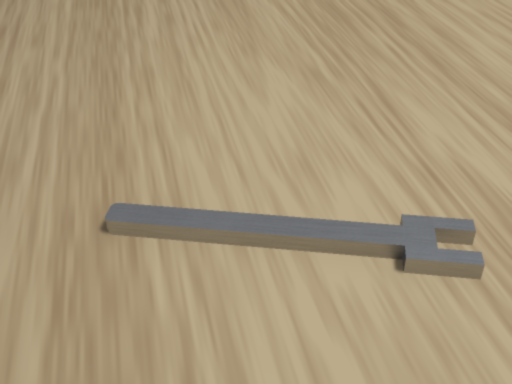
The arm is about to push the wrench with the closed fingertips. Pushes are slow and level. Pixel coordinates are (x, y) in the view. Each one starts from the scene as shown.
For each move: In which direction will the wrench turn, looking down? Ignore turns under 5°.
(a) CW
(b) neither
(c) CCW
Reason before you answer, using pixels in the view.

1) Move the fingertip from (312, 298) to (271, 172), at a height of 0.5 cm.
Center of mass: (304, 234)
Looking along the push, its line passes 0.7 cm left of the center of mass.
Pushing on the left turns it clockwise.
Answer: a

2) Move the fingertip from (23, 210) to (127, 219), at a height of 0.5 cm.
Center of mass: (304, 234)
The line of the push goes through the center of mass.
That leaves almost no lever to turn it.
Answer: b
